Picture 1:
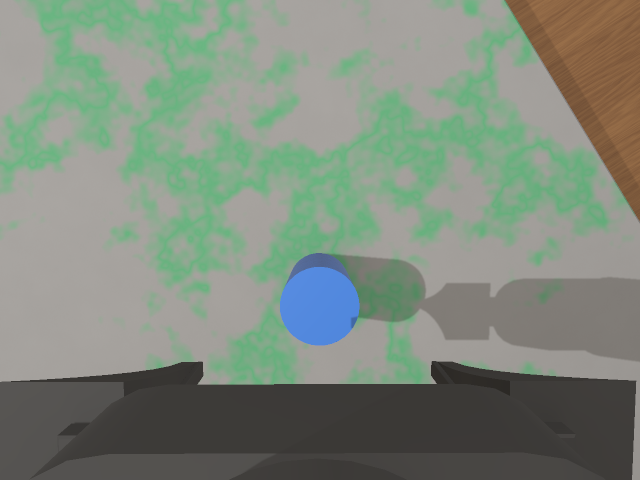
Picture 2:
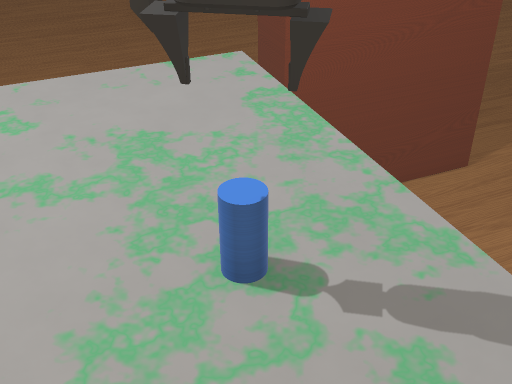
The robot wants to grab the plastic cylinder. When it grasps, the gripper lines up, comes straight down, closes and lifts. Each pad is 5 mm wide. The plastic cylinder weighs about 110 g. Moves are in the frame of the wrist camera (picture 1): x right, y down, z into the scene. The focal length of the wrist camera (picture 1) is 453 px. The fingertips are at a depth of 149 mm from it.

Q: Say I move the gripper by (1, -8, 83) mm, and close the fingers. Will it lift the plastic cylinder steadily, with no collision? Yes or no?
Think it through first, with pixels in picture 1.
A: Open fingertips: (247, 307) and (393, 307)
Their height above the table: 92 mm
Way in: clear.
Between the pads: nothing. They close 9 mm short of it.
Answer: No
